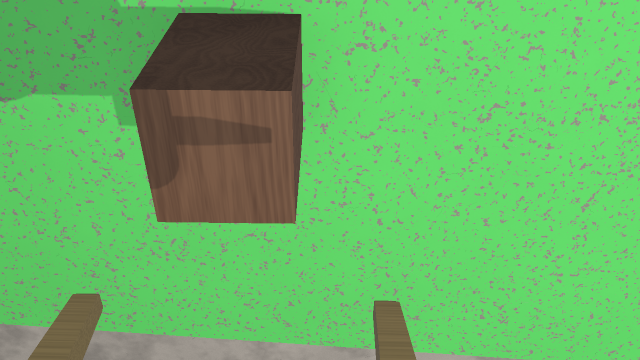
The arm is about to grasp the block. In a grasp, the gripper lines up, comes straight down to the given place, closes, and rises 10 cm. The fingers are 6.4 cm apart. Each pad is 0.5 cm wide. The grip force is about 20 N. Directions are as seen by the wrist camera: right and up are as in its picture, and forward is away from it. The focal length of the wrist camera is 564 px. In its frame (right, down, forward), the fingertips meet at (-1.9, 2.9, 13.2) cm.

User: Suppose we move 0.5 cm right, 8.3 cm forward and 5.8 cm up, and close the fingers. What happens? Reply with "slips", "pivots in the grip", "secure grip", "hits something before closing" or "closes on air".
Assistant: hits something before closing

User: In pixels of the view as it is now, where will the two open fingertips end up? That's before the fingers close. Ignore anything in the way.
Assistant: (199, 101) and (366, 105)
